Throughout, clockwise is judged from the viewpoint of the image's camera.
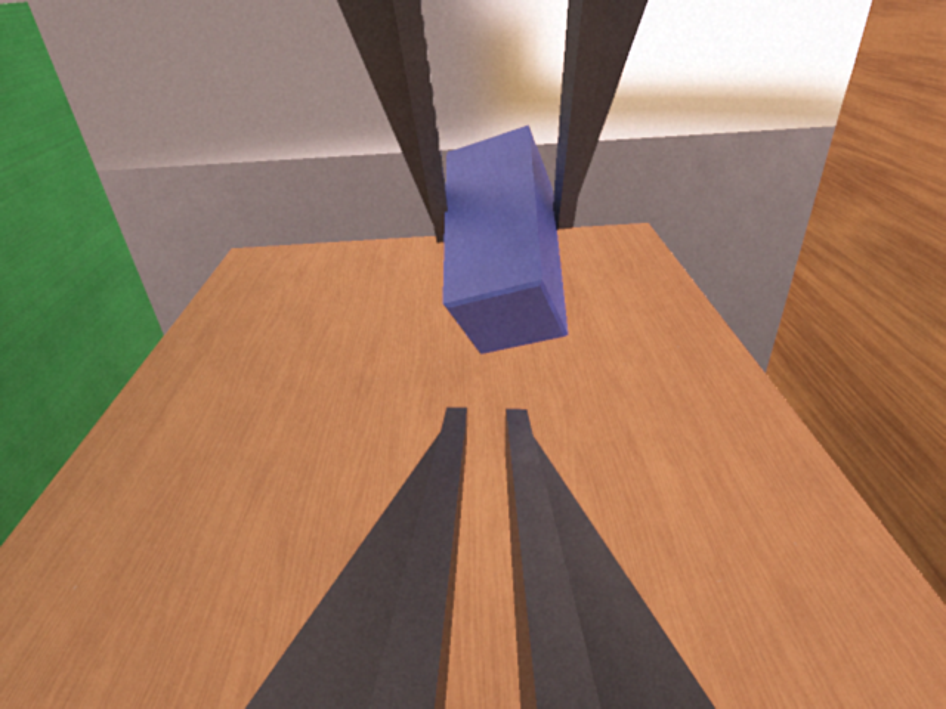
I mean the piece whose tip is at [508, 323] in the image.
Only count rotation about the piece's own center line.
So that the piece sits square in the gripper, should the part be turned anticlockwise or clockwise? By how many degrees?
clockwise, 18 degrees

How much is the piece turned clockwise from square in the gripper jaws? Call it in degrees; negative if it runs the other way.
-18
